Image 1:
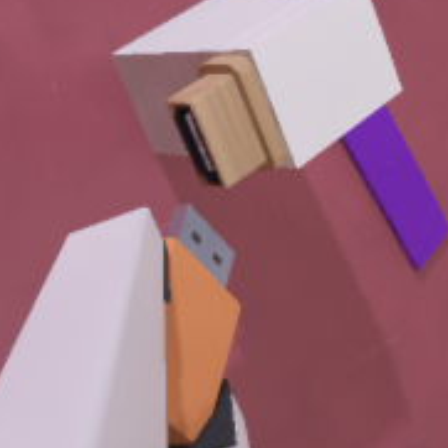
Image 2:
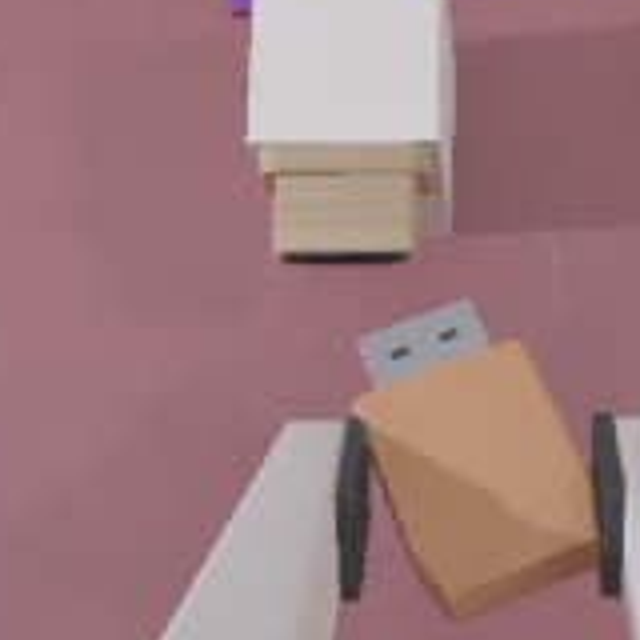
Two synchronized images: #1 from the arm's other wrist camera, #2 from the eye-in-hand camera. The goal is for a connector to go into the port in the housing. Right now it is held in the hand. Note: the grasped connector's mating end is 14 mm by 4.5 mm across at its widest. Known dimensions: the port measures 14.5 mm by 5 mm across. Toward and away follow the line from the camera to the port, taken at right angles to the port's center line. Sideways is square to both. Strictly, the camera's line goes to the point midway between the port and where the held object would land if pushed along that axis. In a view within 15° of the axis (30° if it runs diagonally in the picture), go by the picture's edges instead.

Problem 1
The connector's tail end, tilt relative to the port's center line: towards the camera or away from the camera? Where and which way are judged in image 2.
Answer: Towards
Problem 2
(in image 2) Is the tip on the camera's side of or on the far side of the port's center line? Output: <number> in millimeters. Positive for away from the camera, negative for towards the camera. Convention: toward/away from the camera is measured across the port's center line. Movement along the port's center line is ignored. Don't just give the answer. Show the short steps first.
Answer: Image 2: tip at [414, 327], port at [346, 259]
Image 1: tip at [202, 229], port at [195, 145]
Let g be the gap along the axis, d the offset away from image 2's camera, and s the offset to the right in image 2
s ≈ 8.5 mm
In image 2 it looks 8.0 mm out along the axis: 0.97 g + 0.24 d - 0.01 s = 8.0
In image 1 it looks 12.2 mm across the axis (down is positive): -0.46 d + 0.89 s = 12.2
Solving: g = 10.8 mm, d = -10.1 mm
So: -10.1
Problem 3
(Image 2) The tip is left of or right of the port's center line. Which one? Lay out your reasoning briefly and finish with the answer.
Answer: Tip at [414, 327], port at [346, 259]
Gap along the axis ≈ 10.8 mm
Pushed straight in, it lands at [415, 240]
Its miss has a component of 68.6 px right
Scale that way ≈ 8.08 px/mm
Offset = 68.6 / 8.08 = 8.5 mm
So: Right
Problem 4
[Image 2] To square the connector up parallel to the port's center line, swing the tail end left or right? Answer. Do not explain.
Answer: Left
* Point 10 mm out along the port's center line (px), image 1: [153, 174]
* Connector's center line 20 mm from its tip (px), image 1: [170, 332]
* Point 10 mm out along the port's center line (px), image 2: [344, 336]
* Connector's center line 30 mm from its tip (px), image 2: [508, 539]
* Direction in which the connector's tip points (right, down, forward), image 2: [-0.38, -0.69, 0.62]
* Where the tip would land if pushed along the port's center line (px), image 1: [247, 196]
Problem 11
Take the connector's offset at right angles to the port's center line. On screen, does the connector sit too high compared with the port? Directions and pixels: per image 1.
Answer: No
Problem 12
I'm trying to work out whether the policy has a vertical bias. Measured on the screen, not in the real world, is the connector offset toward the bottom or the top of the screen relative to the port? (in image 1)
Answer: Bottom
